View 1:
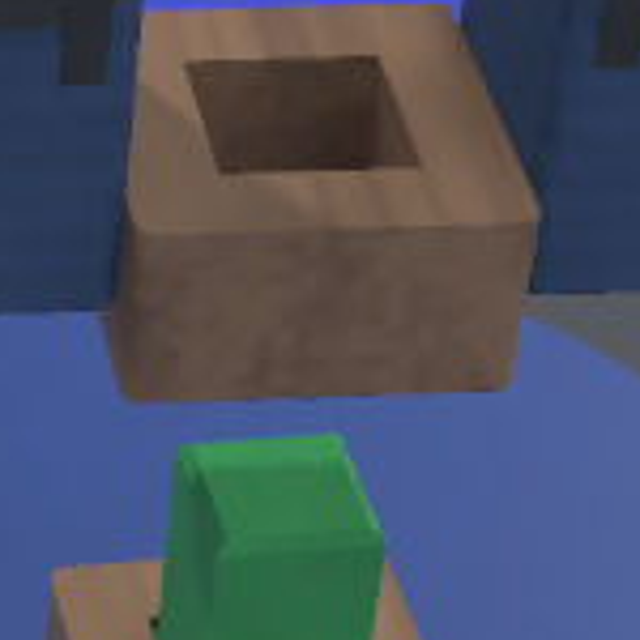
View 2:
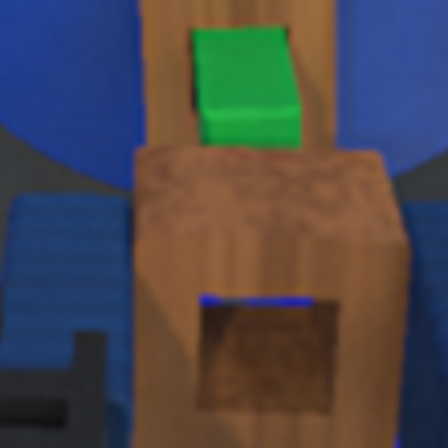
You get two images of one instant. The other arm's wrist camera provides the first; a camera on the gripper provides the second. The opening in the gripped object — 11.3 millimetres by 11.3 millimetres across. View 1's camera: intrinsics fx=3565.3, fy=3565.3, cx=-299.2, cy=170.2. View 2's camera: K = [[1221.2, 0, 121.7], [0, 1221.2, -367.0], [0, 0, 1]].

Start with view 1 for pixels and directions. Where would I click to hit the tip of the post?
(280, 485)

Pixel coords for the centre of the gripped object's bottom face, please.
(279, 282)

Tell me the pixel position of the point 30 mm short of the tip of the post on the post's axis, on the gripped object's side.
(333, 68)

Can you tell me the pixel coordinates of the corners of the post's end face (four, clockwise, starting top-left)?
(192, 444), (331, 433), (371, 526), (227, 538)

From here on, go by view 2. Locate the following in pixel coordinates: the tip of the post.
(252, 156)

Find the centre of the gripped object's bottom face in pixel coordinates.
(253, 251)

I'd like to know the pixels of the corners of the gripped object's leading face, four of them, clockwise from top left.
(134, 143), (382, 148), (367, 356), (130, 350)

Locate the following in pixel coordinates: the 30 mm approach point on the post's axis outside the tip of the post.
(288, 401)

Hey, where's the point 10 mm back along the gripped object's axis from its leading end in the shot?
(264, 338)

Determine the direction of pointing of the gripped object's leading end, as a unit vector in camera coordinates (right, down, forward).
[0.01, -0.23, 0.97]

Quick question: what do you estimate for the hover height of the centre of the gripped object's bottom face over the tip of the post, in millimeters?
15

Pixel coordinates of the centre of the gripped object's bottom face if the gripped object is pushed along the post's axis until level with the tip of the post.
(239, 149)

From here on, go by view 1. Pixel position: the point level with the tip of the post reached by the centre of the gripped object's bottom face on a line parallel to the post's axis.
(255, 476)

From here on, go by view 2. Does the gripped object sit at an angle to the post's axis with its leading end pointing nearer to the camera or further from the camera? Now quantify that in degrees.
0.0°

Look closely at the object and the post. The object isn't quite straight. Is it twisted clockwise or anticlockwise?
clockwise

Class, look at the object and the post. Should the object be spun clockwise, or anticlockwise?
anticlockwise

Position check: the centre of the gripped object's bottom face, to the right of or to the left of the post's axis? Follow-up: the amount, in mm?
1 mm left

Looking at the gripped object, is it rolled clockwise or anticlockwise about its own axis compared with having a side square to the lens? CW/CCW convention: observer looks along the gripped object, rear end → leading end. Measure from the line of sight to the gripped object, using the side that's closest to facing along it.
clockwise

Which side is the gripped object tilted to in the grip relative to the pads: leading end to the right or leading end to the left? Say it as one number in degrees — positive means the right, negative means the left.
0.0

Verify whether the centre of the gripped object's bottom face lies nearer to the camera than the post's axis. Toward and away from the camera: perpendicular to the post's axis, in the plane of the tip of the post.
yes

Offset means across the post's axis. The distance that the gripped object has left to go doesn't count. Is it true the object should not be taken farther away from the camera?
No

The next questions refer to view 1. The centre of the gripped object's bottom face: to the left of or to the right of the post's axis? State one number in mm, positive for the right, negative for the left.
-2
